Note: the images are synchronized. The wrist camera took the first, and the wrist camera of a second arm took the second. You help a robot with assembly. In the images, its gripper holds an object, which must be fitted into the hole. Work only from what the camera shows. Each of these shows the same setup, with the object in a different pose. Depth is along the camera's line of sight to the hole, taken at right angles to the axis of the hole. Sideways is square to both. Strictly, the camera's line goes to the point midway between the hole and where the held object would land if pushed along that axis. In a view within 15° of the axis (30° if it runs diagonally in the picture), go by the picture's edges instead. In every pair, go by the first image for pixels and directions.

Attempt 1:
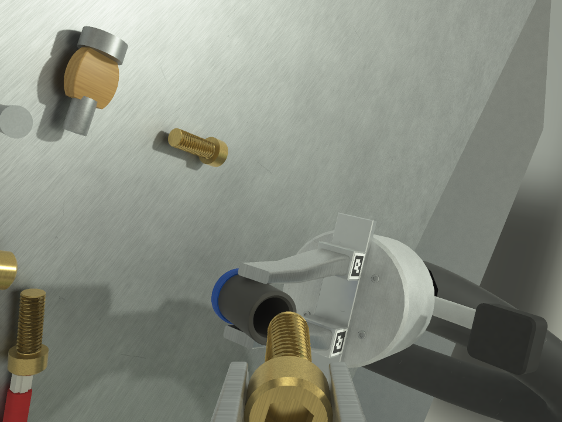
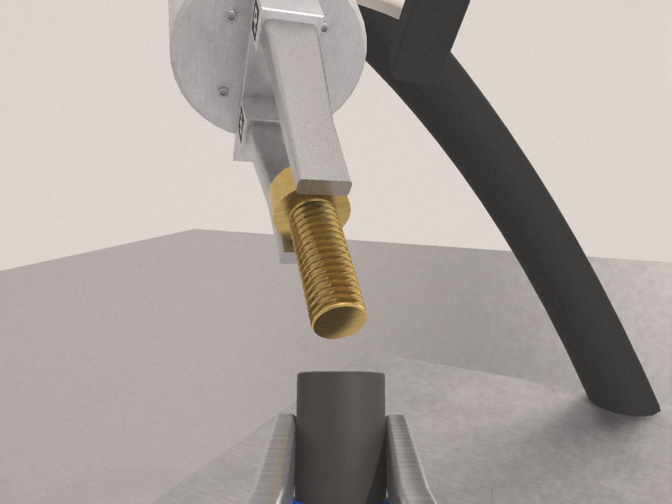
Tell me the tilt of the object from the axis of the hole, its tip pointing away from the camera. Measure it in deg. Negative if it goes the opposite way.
22
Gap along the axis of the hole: 13 mm

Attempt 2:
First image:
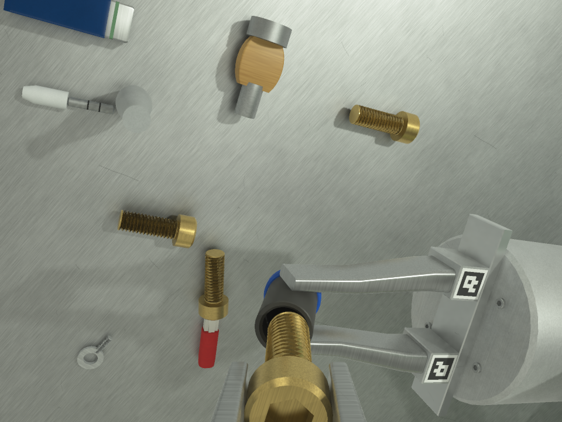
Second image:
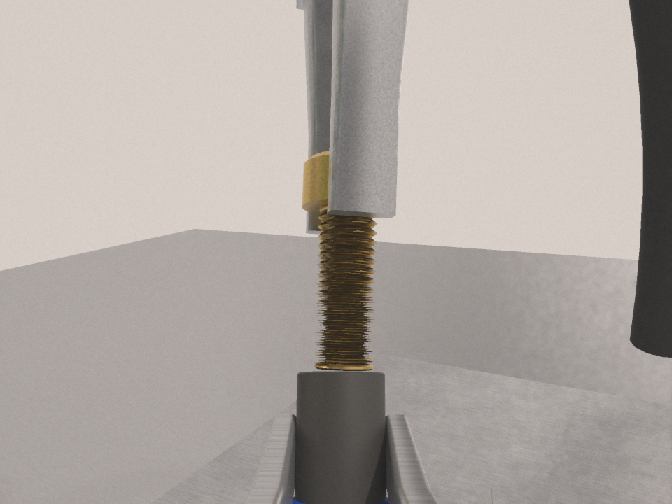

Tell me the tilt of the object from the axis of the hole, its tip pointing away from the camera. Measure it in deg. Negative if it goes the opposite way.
1
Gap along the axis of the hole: 1 mm

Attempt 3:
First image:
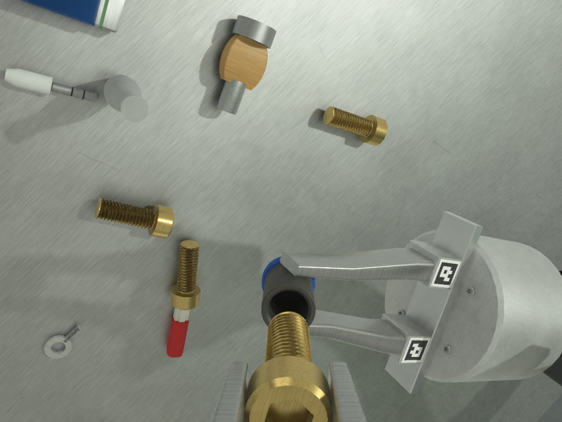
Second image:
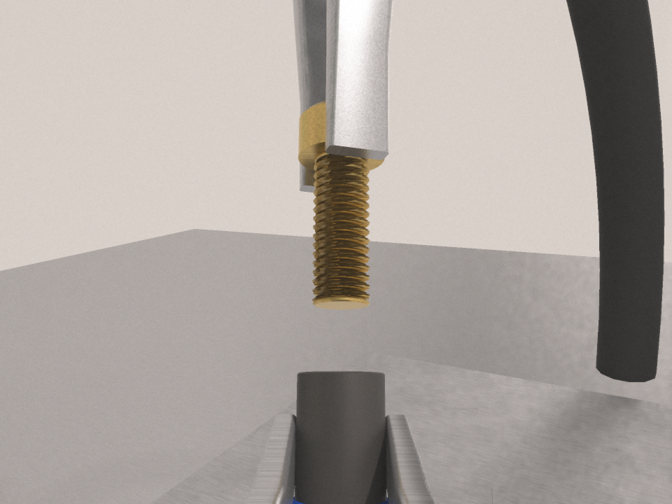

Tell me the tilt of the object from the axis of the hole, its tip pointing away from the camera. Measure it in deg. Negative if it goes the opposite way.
0
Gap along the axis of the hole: 18 mm

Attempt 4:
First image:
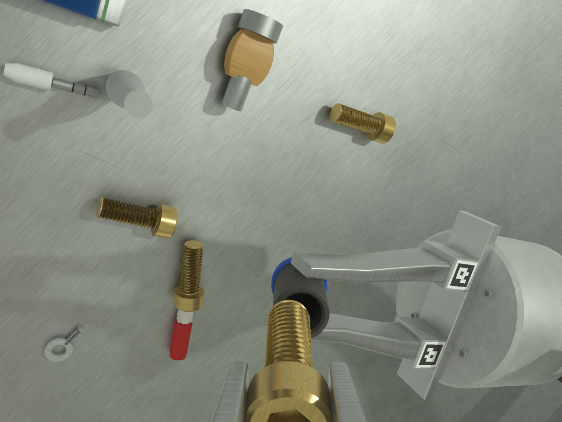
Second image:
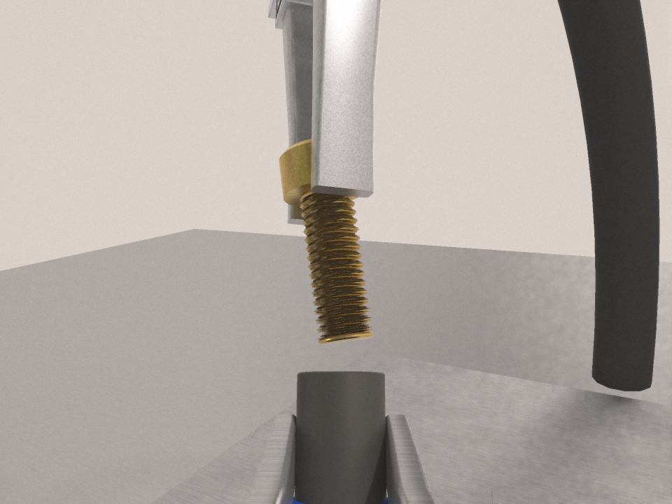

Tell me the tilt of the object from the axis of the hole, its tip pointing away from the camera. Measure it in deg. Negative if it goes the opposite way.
-8
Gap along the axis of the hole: 9 mm

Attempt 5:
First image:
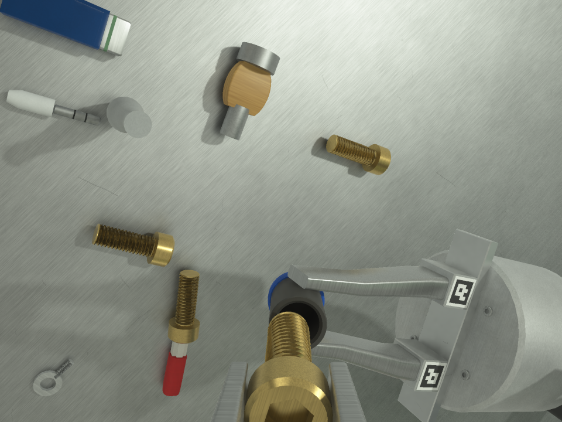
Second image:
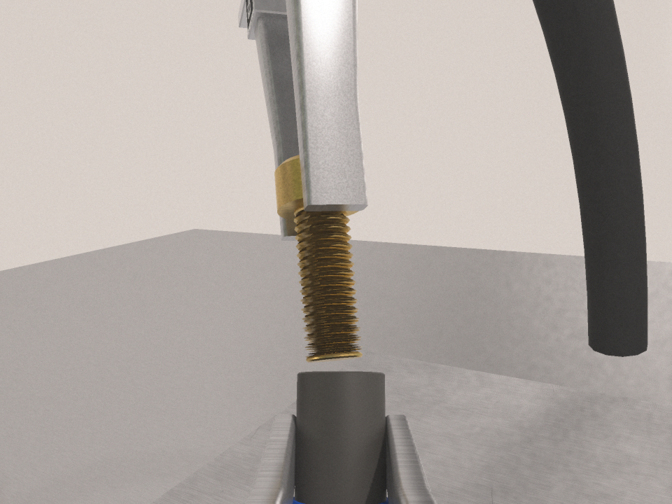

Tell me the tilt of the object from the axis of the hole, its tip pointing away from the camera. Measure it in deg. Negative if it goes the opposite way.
-6
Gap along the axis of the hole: 4 mm
